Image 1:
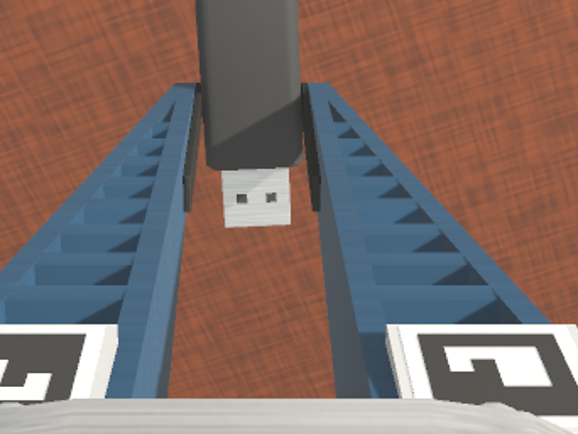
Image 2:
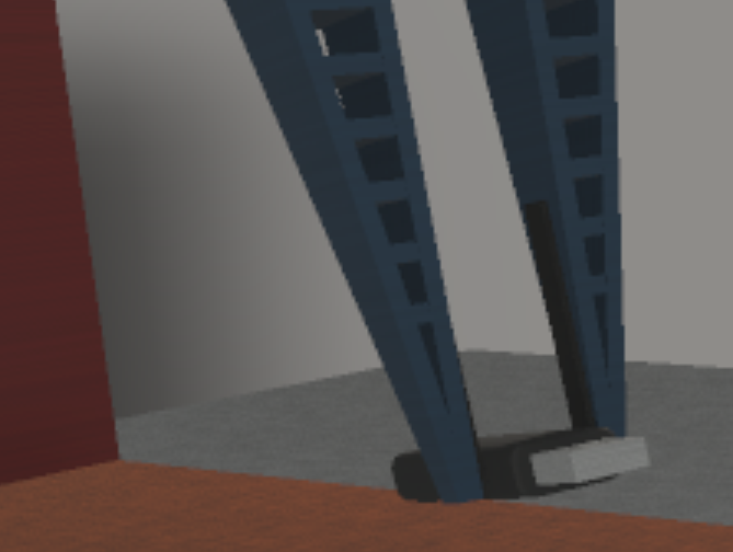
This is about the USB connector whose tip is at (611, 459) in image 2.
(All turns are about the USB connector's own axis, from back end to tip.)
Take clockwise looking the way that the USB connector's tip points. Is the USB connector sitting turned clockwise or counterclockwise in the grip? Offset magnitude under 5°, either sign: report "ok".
ok
